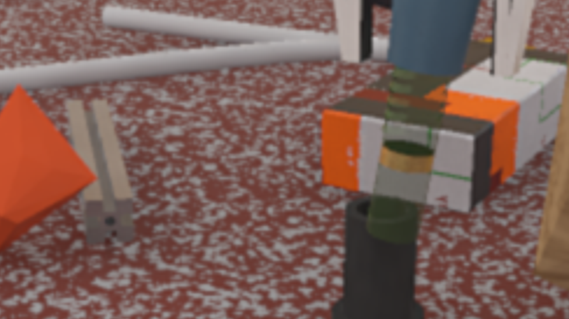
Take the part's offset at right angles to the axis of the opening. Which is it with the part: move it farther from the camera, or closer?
Move it farther from the camera, 13.4 mm.
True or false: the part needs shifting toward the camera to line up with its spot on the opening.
False
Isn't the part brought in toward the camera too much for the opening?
Yes
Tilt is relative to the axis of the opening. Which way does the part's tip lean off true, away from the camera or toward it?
Toward
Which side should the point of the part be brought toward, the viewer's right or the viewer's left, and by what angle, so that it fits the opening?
The viewer's right, 8°
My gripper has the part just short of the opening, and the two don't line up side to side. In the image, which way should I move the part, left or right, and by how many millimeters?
Left, 2.0 mm
